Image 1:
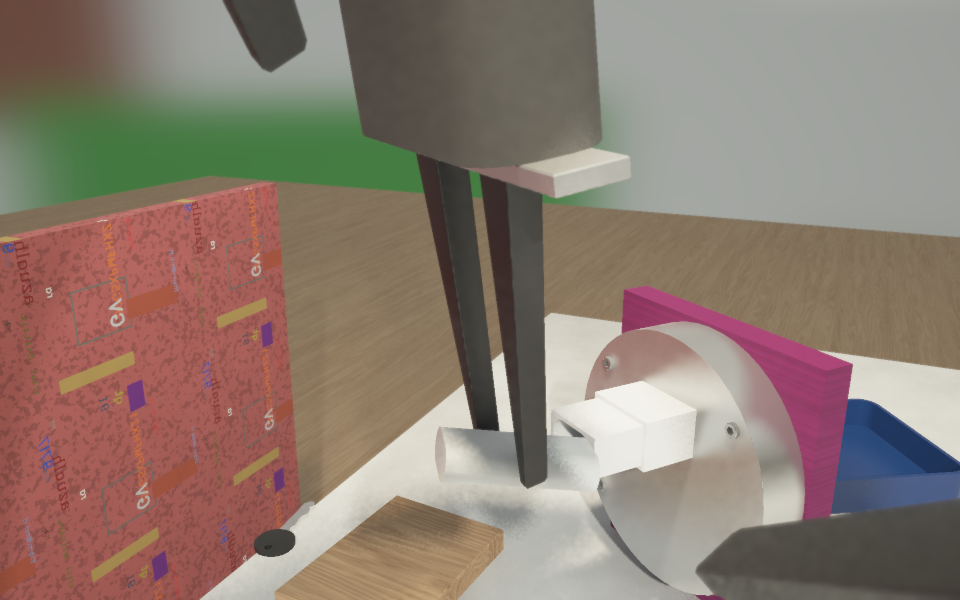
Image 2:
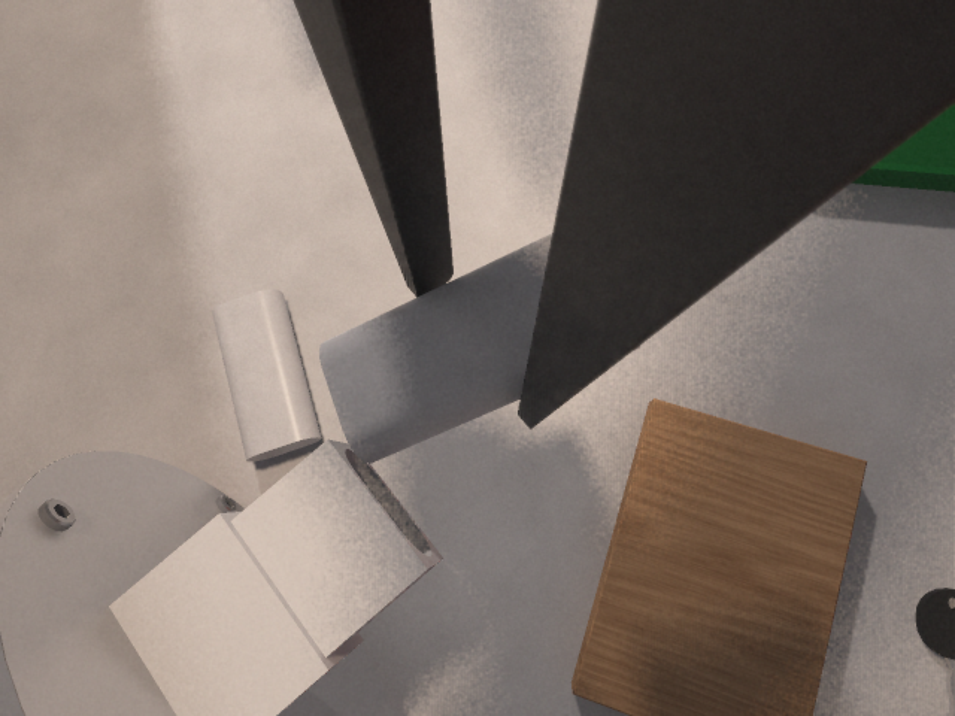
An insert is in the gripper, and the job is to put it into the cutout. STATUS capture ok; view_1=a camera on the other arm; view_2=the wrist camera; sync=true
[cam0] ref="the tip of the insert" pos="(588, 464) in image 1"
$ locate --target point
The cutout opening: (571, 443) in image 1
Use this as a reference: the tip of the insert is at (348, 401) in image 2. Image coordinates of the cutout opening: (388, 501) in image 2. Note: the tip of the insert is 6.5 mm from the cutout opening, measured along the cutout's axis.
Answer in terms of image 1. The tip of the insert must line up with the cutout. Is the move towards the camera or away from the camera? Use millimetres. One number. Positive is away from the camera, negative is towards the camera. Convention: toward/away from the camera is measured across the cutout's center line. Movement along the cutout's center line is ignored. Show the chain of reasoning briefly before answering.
Image 1: tip at (588, 464), cutout at (571, 443)
Image 2: tip at (348, 401), cutout at (388, 501)
Let g be the gap along the axis, d the offset away from image 1's camera, and s the offset downward in image 1
s ≈ 9.5 mm
In image 1 it looks -4.0 mm out along the axis: 0.86 g + 0.51 d - 0.01 s = -4.0
In image 2 it looks -20.7 mm across the axis (down is positive): 0.91 d - 0.42 s = -20.7
Solving: g = 6.3 mm, d = -18.4 mm
So: 18.4
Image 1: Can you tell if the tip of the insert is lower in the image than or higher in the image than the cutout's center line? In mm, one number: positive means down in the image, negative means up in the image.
9.5
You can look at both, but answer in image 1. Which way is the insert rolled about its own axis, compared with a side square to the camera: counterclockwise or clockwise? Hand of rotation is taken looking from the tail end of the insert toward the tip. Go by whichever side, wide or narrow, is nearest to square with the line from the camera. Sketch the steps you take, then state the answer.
Across its tip, its midline runs from (584, 480) to (591, 447)
Square to the camera, that would run from (587, 483) to (589, 445)
So it's rolled about 27° clockwise
So: clockwise
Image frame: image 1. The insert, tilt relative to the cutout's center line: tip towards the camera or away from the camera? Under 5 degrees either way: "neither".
towards
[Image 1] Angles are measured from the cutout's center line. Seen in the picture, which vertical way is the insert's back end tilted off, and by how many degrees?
Up, 18°
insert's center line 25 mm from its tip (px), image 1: (525, 459)
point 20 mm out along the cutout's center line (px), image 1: (529, 454)
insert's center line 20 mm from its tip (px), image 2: (435, 362)
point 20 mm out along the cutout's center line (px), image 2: (464, 436)
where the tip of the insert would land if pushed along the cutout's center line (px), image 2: (324, 422)
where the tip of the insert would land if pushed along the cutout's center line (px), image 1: (602, 460)
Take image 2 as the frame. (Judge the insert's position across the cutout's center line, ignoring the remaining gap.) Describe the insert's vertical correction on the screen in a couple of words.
Move it down
